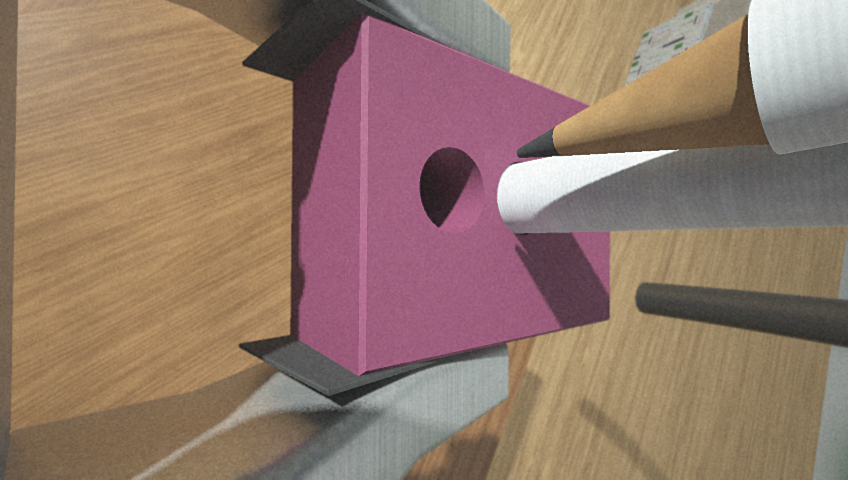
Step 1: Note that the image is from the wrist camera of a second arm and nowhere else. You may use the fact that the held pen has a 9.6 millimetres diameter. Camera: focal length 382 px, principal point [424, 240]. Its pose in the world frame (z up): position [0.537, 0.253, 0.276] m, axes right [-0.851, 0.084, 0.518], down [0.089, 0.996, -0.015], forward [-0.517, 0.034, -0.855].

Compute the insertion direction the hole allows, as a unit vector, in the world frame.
[0.10, -0.02, -1.00]
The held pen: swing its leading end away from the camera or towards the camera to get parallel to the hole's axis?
Away
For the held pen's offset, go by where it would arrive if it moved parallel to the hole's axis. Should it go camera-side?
Yes.
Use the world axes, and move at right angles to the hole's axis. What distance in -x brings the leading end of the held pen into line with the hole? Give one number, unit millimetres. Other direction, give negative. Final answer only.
-1.3
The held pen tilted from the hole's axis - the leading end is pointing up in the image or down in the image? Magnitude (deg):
Down, 3°
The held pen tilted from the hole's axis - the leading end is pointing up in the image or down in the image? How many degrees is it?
Down, 3°
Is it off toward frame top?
Yes
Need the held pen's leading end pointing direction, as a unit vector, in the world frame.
[0.12, 0.04, -0.99]
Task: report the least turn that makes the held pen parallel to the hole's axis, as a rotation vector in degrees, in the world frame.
[-4, 1, 0]
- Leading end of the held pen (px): [519, 153]
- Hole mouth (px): [454, 190]
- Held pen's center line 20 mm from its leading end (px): [787, 72]
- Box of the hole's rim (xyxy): [419, 147, 484, 232]
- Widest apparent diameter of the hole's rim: 86 px
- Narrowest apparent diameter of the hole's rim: 64 px
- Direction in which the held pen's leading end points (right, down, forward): [-0.61, 0.07, 0.79]
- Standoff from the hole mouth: 8.9 mm
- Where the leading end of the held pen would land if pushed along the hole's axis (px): [460, 167]
